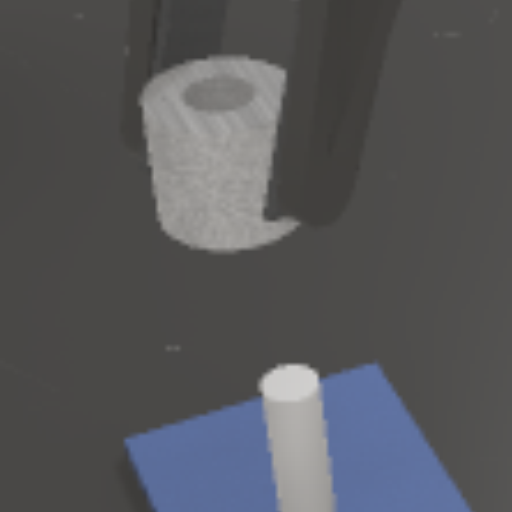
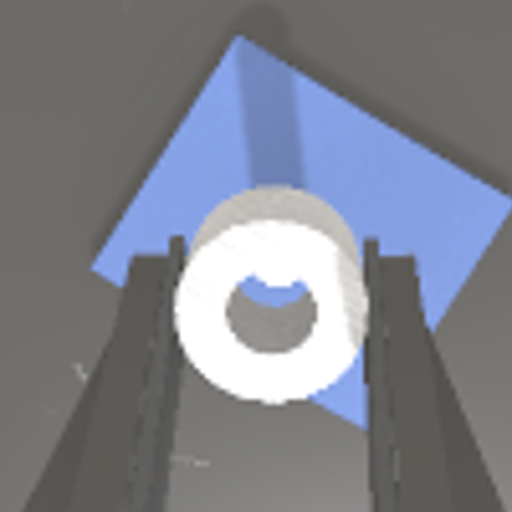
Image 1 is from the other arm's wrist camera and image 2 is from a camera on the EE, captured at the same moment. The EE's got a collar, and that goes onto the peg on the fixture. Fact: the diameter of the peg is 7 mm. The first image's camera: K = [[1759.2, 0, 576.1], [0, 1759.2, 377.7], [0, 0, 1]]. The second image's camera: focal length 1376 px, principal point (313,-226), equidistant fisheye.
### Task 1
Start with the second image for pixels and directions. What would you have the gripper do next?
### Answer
Swing the collar's rear end 2° toward the top of the picture, pivoting on its leading end. Shift the collar 5.1 mm toward the bottom of the picture. Then push it straight on.
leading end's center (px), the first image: (233,211)
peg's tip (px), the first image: (290,383)
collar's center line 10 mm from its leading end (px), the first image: (223,131)
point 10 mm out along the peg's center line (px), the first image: (281,318)
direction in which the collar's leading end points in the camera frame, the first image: [-0.02, 0.78, 0.62]
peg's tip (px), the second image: (279,255)
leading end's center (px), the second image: (274,268)
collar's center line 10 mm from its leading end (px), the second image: (272,298)
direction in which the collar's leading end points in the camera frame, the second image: [-0.01, 0.10, 1.00]
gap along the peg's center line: 28.2 mm
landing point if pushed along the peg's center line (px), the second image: (279,212)
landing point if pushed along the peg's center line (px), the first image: (263,407)
